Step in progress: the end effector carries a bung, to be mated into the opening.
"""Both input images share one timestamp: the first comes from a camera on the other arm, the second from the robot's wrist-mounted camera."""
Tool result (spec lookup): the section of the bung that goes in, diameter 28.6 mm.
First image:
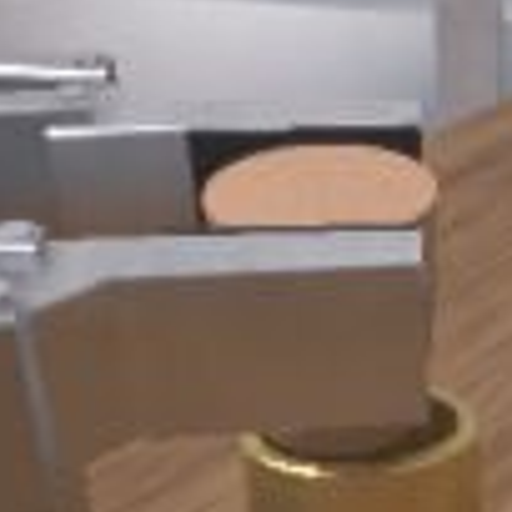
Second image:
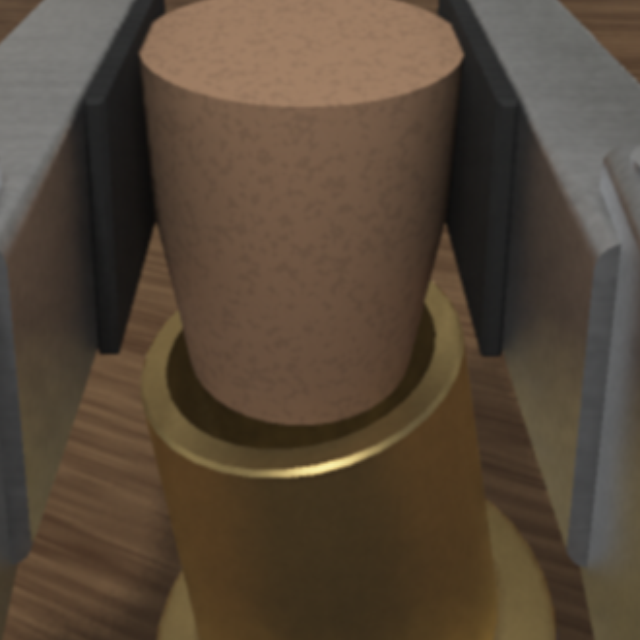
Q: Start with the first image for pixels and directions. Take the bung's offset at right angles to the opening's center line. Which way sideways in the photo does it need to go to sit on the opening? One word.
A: right
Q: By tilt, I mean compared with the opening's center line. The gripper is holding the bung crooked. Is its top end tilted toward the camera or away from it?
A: toward
